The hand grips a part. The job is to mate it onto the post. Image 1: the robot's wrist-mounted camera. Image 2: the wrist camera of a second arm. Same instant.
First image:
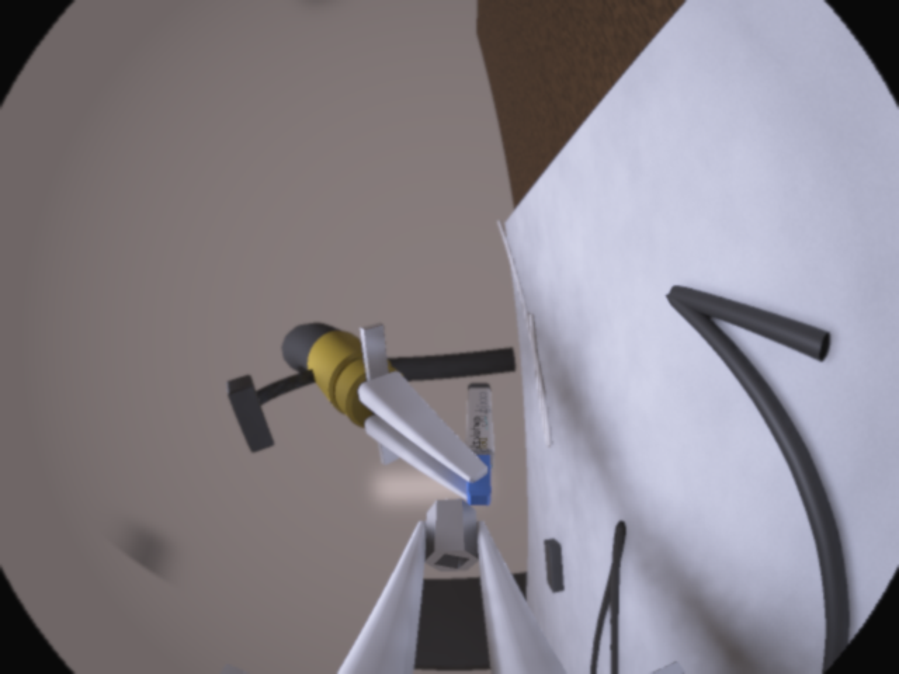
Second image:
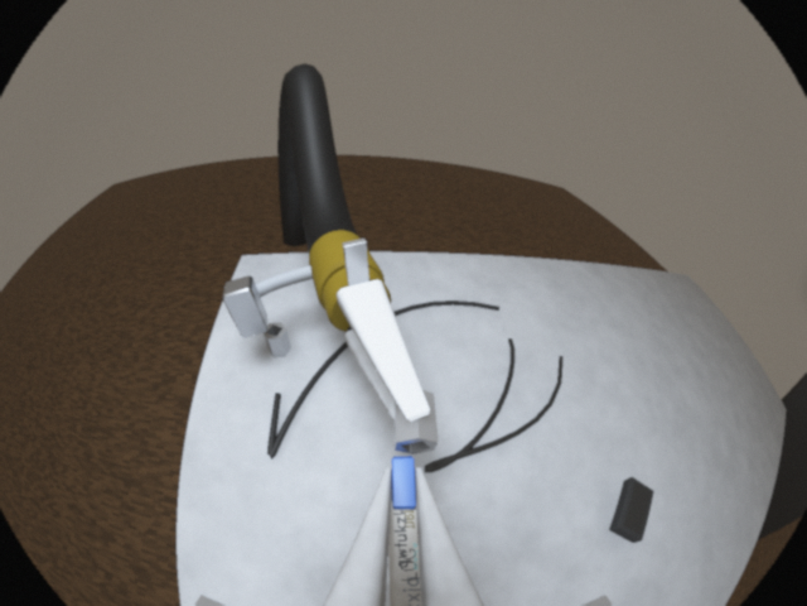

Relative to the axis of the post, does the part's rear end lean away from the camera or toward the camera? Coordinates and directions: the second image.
away
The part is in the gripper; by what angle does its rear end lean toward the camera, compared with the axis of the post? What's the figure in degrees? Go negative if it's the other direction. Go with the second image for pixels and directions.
-4.5
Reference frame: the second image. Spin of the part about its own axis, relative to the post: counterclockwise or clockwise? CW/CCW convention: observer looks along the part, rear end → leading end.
clockwise
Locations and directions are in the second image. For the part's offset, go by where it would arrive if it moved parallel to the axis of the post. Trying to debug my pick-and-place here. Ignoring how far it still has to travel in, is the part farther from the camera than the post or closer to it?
Closer
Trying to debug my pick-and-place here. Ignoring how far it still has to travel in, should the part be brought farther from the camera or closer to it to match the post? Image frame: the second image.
Farther
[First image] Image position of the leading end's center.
(451, 511)
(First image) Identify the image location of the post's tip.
(478, 500)
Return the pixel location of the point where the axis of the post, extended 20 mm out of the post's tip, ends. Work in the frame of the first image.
(478, 531)
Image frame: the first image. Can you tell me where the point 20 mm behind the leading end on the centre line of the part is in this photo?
(451, 542)
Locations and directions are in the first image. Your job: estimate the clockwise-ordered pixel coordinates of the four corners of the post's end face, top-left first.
(468, 494), (489, 494), (488, 506), (468, 506)
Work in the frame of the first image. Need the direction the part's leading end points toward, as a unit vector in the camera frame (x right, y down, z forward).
[0.00, -0.37, 0.93]
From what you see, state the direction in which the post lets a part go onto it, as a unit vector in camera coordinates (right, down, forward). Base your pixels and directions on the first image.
[0.08, -0.36, 0.93]
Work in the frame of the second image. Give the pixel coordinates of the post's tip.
(402, 457)
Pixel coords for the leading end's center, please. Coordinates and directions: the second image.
(415, 446)
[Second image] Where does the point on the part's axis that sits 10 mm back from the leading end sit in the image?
(415, 430)
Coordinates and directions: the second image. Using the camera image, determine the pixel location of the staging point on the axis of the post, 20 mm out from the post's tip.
(401, 427)
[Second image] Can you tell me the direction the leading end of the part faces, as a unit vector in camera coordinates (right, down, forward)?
[0.02, 0.64, -0.76]
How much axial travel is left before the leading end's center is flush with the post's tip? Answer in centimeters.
0.27 cm
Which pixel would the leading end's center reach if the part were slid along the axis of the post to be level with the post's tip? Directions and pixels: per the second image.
(416, 451)
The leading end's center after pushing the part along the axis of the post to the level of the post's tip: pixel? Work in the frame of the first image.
(451, 507)
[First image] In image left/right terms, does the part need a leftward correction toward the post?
No
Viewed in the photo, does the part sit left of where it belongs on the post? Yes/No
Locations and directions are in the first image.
Yes
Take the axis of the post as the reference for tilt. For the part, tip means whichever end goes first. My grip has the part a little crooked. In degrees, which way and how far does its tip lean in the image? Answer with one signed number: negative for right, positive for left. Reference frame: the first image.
4.5°
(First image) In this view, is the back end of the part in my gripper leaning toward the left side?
No
